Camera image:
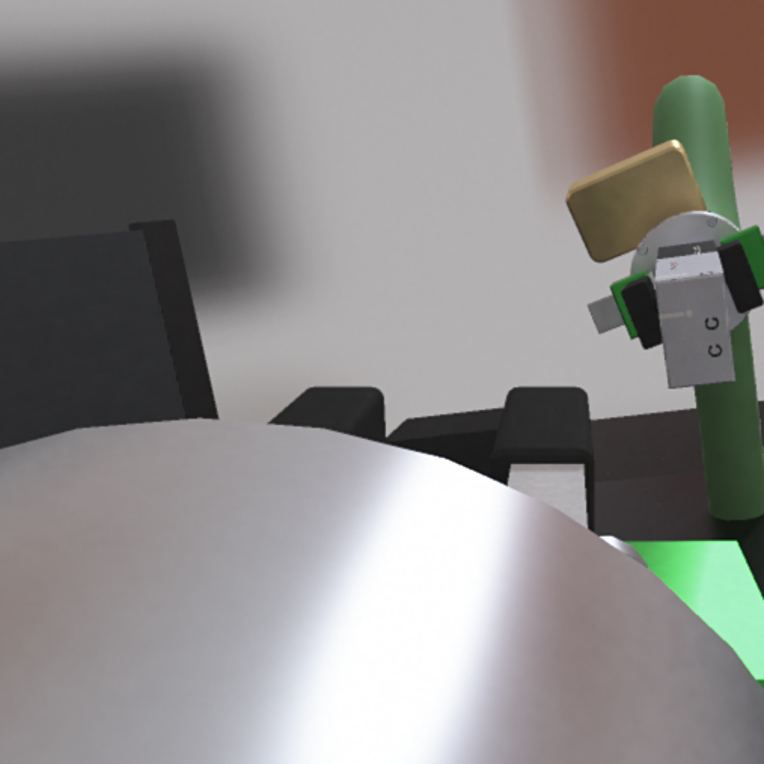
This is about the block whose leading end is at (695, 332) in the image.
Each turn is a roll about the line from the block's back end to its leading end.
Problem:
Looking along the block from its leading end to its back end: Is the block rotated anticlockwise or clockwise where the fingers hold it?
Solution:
Clockwise
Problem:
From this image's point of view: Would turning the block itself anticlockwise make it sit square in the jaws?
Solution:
Yes
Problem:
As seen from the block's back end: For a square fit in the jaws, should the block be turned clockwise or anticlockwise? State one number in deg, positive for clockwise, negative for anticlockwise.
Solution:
15
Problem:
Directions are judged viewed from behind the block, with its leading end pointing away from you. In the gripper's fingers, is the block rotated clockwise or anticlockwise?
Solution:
Anticlockwise
